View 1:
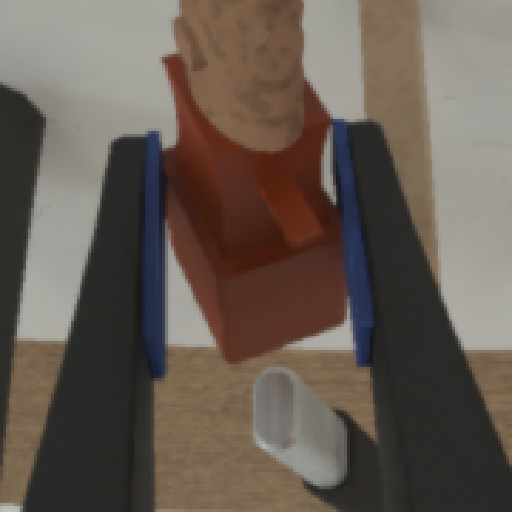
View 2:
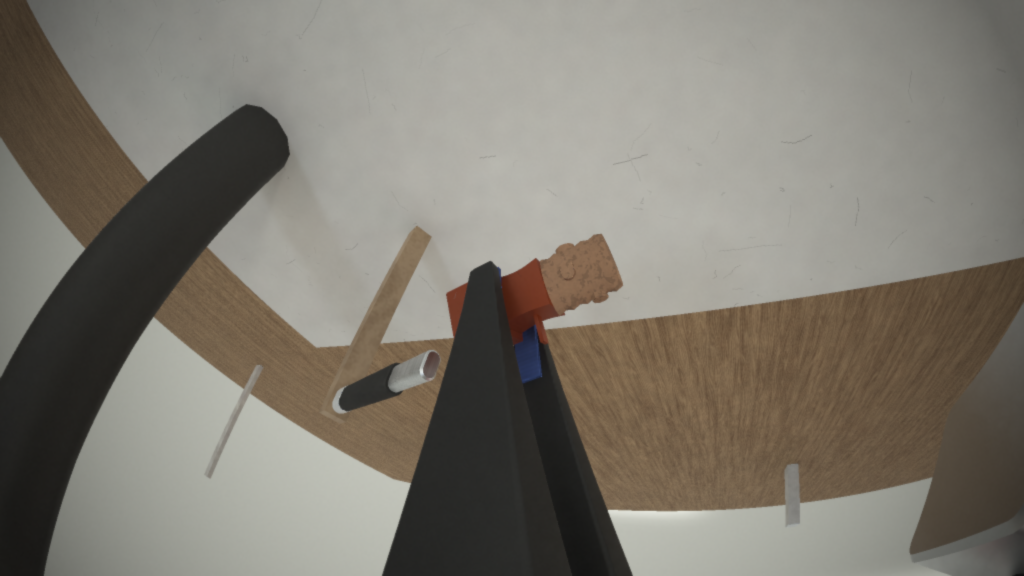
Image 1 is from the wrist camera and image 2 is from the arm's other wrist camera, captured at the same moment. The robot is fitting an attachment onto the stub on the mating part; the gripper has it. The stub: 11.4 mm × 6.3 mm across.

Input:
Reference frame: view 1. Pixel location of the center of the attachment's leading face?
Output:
(256, 282)
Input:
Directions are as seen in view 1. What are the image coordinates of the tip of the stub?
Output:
(274, 407)
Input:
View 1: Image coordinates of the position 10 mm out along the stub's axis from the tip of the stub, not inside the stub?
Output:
(250, 386)
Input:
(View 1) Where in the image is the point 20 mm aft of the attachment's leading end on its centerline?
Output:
(249, 170)
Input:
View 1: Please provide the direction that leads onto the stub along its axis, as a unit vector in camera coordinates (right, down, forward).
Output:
[0.30, 0.46, 0.84]
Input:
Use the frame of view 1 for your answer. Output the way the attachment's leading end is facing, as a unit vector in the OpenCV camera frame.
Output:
[0.03, 0.70, 0.71]
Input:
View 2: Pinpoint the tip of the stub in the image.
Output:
(431, 364)
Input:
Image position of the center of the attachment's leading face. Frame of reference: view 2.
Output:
(463, 326)
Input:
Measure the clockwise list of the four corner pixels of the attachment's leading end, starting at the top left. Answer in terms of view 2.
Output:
(445, 291), (471, 305), (482, 358), (455, 350)
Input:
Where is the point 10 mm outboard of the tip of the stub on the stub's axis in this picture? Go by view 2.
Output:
(447, 358)
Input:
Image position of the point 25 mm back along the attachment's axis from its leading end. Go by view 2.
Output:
(529, 296)
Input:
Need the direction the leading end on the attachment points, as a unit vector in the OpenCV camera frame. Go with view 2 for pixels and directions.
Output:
[-0.85, 0.40, 0.34]
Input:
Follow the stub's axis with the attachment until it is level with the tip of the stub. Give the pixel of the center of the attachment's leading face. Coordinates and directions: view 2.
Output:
(445, 335)
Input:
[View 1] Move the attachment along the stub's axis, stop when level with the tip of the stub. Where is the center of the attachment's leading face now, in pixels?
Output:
(282, 312)
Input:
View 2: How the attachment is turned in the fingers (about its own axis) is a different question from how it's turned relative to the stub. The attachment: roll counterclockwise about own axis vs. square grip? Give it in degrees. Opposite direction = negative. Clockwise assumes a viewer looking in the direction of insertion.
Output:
19
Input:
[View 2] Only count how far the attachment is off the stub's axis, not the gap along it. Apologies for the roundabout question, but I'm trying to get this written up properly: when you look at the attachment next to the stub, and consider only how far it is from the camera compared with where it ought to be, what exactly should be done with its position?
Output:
Move it closer to the camera
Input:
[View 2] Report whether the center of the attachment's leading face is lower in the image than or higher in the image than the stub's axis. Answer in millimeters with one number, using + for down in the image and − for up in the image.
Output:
-7.1
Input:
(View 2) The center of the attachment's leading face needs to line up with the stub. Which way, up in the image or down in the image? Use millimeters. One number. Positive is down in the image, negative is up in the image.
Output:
7.1
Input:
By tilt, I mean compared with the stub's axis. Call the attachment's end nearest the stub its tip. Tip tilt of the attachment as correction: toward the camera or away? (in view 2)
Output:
As correction, the tip should be tilted 22° away from the camera.
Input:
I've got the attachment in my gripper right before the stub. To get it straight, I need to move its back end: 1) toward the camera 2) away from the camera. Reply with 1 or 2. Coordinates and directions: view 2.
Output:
1
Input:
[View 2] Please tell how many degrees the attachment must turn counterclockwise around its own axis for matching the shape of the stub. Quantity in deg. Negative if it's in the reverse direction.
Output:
-25
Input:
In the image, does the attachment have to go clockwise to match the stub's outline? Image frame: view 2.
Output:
Yes.
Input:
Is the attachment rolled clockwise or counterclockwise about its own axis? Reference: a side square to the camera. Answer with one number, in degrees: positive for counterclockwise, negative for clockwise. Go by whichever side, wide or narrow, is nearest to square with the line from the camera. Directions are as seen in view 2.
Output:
-27
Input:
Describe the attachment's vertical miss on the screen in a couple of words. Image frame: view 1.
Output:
Too far up
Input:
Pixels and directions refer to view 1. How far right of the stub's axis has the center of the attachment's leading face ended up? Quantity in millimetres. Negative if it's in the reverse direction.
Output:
1.1
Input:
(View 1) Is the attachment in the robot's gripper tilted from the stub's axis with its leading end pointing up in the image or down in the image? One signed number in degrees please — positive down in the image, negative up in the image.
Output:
16
